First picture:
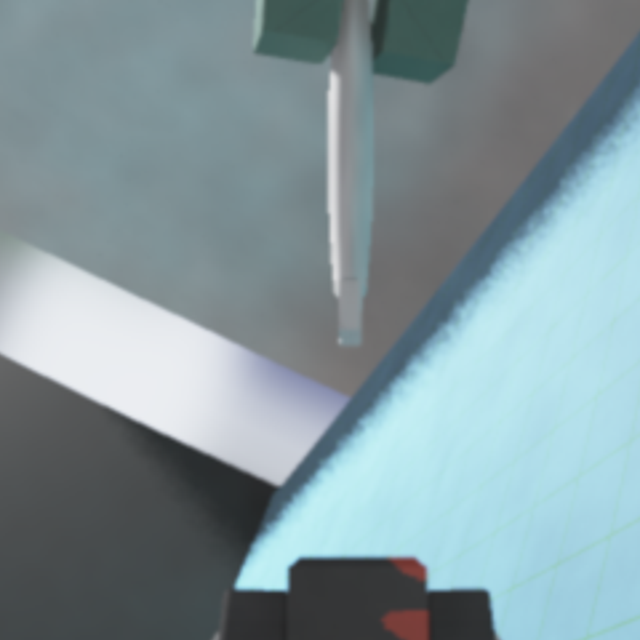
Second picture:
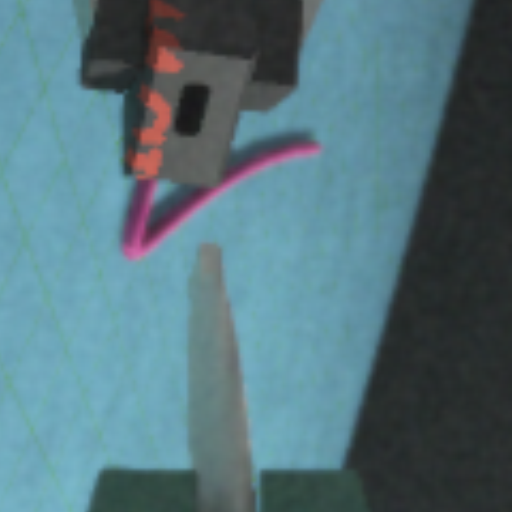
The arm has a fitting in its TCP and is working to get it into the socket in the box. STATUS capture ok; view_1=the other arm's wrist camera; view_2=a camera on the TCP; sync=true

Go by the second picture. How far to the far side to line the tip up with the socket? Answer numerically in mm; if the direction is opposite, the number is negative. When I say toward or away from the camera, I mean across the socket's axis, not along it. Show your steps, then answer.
The second picture: tip at (204, 264), socket at (190, 110)
The first picture: tip at (350, 337), socket at (357, 561)
Let g be the gap along the axis, d the offset away from the second picture's camera, and s the offset to the right in the second picture
s ≈ 0.0 mm
In the second picture it looks 18.3 mm out along the axis: 0.6 g + 0.8 d = 18.3
In the first picture it looks 26.2 mm out along the axis: 1.0 g - 0.06 d + 0.02 s = 26.2
Solving: g = 26.4 mm, d = 3.1 mm
Final answer: -3.1
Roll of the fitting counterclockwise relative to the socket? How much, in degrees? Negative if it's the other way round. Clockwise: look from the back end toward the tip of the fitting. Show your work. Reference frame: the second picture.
Across its tip, its midline runs from (192, 263) to (215, 265)
Matched to the socket, that would run from (192, 263) to (215, 265)
So it's rolled about 0°
Final answer: 0
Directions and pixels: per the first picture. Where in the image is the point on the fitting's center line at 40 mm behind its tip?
(351, 44)
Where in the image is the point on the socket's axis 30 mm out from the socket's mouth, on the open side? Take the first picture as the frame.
(357, 300)
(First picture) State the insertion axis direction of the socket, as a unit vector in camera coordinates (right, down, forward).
[0.00, 0.95, -0.31]
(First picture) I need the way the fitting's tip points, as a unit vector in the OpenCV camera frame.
[0.00, 0.95, -0.31]
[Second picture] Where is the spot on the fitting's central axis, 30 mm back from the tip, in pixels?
(220, 467)
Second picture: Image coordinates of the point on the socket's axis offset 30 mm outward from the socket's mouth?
(204, 266)
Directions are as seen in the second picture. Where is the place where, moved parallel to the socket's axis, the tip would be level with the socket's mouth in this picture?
(192, 128)
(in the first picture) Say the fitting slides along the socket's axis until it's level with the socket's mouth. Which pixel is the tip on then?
(349, 563)
